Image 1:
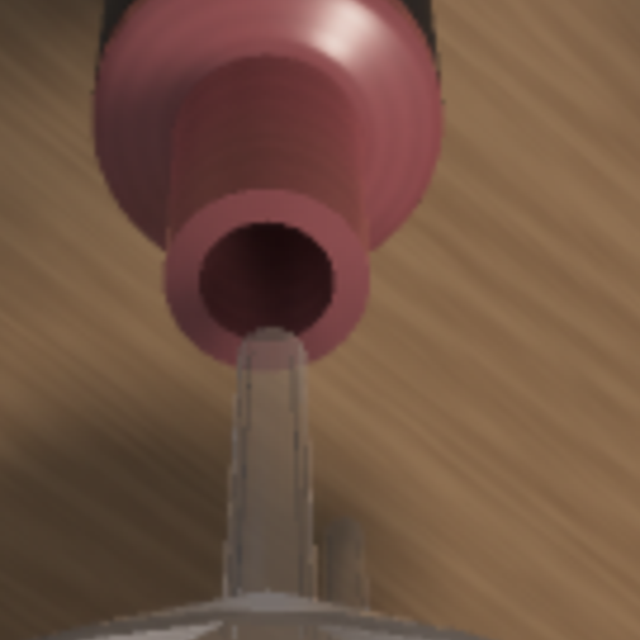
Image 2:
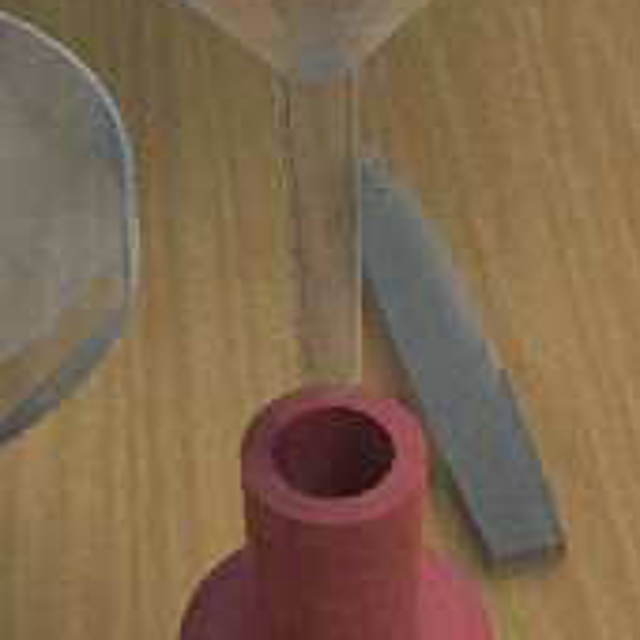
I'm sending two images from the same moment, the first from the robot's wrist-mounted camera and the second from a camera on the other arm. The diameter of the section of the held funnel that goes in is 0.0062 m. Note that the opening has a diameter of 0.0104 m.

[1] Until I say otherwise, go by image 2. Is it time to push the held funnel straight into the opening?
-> Yes. It's lined up and straight, so slide it straight in.
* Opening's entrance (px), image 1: (266, 282)
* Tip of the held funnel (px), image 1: (271, 356)
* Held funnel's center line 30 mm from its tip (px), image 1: (269, 610)
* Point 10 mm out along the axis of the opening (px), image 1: (266, 350)
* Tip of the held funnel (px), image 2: (330, 376)
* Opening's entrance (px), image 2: (333, 452)
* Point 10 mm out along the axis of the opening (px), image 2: (332, 367)
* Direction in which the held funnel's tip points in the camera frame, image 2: [0.04, 0.53, 0.85]
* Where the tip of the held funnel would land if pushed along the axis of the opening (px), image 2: (331, 459)
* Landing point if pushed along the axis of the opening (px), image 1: (272, 290)
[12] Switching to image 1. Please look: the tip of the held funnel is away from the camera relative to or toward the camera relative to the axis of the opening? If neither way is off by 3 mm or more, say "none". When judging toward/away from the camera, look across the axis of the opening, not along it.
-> none
